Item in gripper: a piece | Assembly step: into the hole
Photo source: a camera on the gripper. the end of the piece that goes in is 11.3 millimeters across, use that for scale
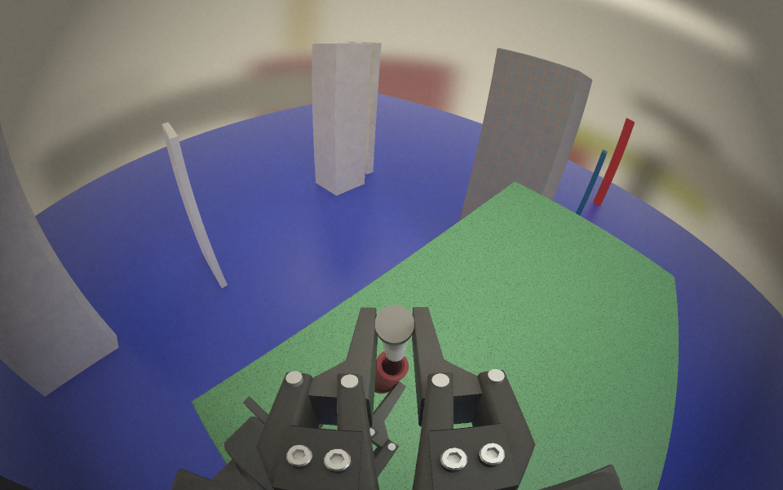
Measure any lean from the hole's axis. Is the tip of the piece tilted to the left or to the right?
The tip is tilted to the right.
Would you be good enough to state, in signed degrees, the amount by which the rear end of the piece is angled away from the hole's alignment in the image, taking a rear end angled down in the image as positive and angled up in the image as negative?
+10°
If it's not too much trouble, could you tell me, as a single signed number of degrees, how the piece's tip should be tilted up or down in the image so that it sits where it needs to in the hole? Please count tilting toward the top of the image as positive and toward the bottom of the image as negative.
-10°
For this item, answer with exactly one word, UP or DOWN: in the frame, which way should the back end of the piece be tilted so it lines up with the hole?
UP
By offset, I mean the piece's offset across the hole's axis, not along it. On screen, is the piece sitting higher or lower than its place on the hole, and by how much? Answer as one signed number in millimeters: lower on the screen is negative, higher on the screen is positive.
+4 mm
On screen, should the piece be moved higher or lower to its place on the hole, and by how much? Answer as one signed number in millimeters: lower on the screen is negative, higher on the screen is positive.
-4 mm
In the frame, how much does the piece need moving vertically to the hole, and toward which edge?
4 mm, toward the bottom edge
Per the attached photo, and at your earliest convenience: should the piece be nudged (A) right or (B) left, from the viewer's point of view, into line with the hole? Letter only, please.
A
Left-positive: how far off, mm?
2 mm
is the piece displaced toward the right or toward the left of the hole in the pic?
toward the left
